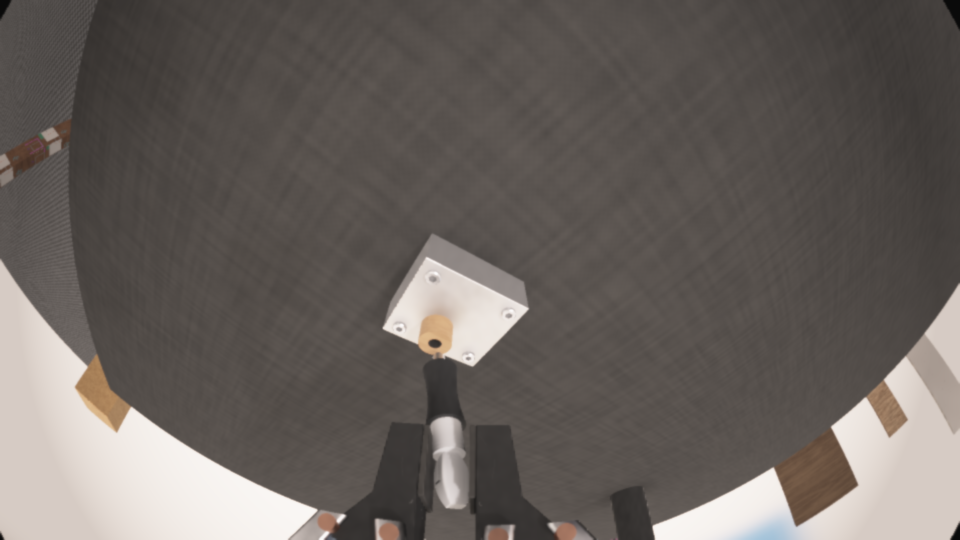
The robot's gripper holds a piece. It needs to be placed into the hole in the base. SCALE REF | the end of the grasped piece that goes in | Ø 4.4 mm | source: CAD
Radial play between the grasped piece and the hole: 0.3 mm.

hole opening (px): (434, 343)
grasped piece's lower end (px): (438, 355)
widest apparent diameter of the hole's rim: 14 px
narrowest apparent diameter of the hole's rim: 9 px
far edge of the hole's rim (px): (434, 348)
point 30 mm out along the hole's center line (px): (426, 412)
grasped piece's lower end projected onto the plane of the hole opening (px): (439, 349)
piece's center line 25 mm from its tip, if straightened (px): (432, 412)
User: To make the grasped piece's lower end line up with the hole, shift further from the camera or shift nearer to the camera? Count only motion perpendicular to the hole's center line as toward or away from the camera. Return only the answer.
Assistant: nearer
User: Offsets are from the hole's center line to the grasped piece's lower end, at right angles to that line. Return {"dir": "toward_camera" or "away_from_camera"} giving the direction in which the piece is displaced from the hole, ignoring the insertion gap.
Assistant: {"dir": "away_from_camera"}
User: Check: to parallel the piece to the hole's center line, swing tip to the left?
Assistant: no
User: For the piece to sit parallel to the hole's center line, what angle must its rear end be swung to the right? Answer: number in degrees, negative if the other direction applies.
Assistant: -8
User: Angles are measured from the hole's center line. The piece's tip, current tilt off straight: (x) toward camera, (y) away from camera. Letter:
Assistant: y
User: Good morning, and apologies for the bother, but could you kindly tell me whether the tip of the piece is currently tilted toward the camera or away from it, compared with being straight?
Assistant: Away
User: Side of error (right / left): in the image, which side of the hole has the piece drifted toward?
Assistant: Right
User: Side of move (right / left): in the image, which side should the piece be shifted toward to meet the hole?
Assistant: Left
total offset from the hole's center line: 3.3 mm
